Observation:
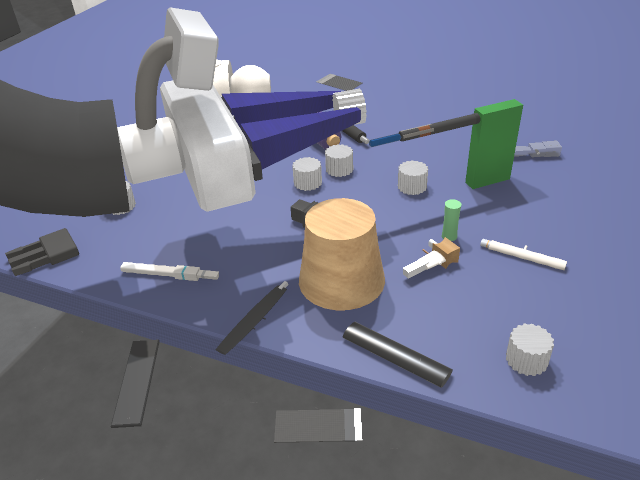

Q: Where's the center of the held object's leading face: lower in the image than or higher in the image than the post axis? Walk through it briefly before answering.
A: Leading end at [361, 105], post at [369, 143]
Gap along the axis ≈ 3.9 mm
Pushed straight on, it lands at [366, 104]
Its miss has a component of 38.8 px toward the top of the picture
Scale that way ≈ 1.28 px/mm
Offset = 38.8 / 1.28 = 30.3 mm
Final answer: Higher
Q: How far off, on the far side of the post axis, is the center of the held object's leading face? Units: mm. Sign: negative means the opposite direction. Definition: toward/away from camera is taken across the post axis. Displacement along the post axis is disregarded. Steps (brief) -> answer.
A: Leading end at [361, 105], post at [369, 143]
Gap along the axis ≈ 3.9 mm
Pushed straight on, it lands at [366, 104]
Its miss has a component of 4.8 px nearer to the camera
Scale that way ≈ 0.48 px/mm
Offset = 4.8 / 0.48 = 10.0 mm
Final answer: -10.0
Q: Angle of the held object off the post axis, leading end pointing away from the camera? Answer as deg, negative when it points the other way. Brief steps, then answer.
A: If it were straight, the held object would be seen about 68° from end-on
It's seen about 77° from end-on
Its tail end leans 77 - 68 = 9° further from the camera, so its leading end points nearer to the camera
Final answer: -9
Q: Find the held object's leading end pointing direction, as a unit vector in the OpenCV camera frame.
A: [0.97, -0.19, 0.12]
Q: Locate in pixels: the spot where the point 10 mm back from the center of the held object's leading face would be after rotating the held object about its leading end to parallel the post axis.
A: [350, 108]
